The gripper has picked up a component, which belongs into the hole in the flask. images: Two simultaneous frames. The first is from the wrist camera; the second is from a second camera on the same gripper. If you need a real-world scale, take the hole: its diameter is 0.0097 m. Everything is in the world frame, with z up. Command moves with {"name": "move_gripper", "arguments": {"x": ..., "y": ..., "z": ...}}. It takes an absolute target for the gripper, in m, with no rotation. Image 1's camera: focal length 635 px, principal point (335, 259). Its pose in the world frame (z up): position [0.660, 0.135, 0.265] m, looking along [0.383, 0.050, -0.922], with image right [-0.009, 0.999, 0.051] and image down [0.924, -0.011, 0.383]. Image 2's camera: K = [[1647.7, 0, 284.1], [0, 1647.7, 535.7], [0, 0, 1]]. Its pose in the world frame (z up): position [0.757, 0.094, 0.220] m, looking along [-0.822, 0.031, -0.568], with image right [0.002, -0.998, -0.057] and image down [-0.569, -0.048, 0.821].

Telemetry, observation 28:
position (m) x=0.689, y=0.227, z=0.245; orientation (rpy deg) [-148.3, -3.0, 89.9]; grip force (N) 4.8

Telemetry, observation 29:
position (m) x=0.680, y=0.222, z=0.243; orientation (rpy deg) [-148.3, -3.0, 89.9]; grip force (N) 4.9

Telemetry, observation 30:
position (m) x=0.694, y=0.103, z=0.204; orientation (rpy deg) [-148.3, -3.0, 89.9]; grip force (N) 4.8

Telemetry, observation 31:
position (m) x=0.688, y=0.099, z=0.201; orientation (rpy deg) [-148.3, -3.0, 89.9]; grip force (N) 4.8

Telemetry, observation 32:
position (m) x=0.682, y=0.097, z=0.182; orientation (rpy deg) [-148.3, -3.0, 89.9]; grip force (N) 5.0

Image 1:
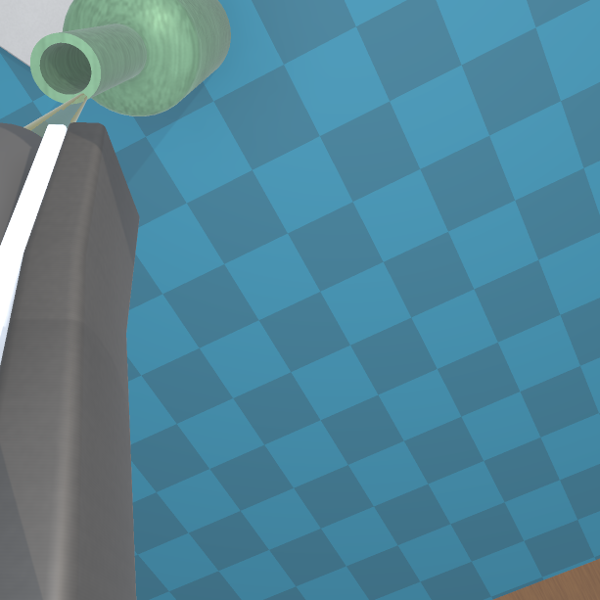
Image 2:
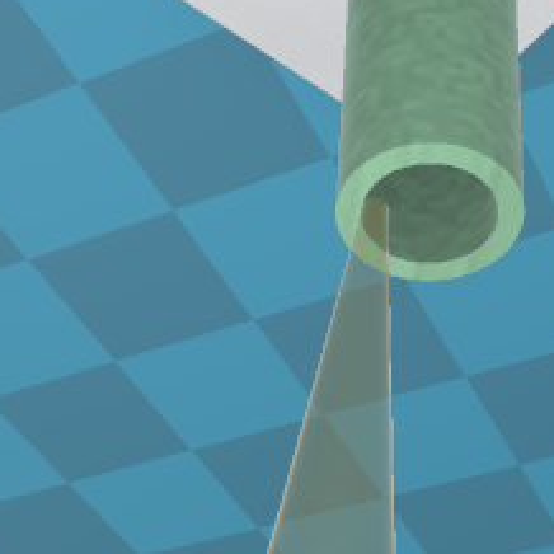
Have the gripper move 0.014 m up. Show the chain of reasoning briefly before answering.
Now at x=0.682, y=0.097, z=0.182
Move by x=0.000, y=0.000, z=0.014
x: 0.682 + 0.000 = 0.682
y: 0.097 + 0.000 = 0.097
z: 0.182 + 0.014 = 0.196
=> {"name": "move_gripper", "arguments": {"x": 0.682, "y": 0.097, "z": 0.196}}

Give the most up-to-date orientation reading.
[-148.3, -3.0, 89.9]

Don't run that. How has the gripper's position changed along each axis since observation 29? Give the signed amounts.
x=0.002, y=-0.125, z=-0.061

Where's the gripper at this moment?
x=0.682, y=0.097, z=0.182

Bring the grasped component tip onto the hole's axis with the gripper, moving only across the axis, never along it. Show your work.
Now at x=0.682, y=0.097, z=0.182
Move by x=-0.005, y=-0.004, z=0.000
x: 0.682 - 0.005 = 0.677
y: 0.097 - 0.004 = 0.093
z: 0.182 + 0.000 = 0.182
=> {"name": "move_gripper", "arguments": {"x": 0.677, "y": 0.093, "z": 0.182}}
